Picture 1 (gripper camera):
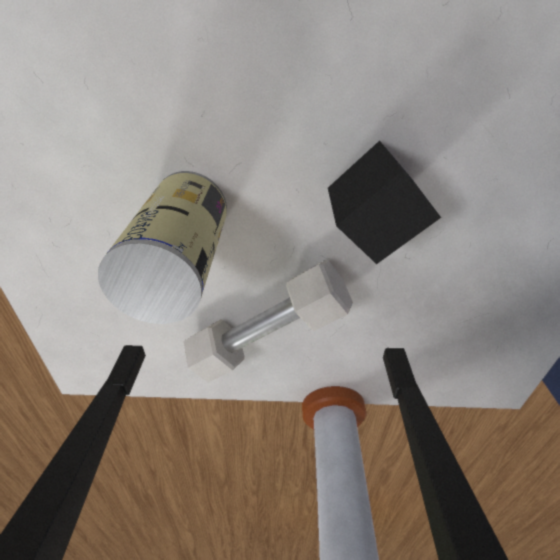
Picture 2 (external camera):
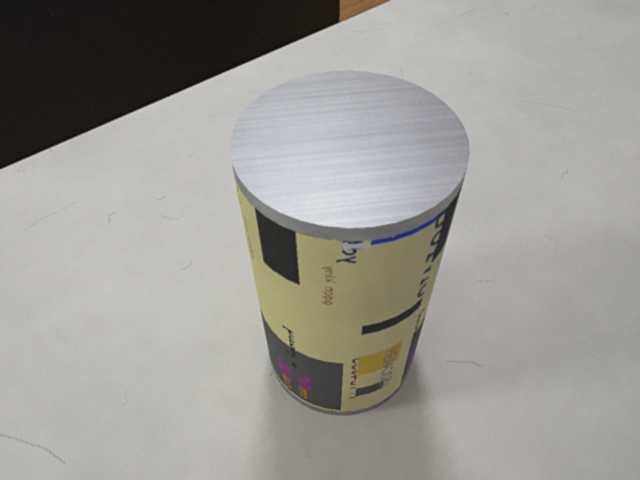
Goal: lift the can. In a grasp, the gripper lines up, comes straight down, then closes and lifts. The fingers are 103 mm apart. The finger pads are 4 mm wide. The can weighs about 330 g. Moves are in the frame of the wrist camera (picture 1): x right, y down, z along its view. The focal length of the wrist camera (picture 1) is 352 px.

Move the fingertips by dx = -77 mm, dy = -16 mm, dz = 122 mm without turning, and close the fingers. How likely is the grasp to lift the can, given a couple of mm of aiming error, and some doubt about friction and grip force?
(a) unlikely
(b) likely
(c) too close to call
a

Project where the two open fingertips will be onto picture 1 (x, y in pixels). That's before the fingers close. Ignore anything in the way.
(106, 298) and (238, 299)

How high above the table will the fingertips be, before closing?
92 mm
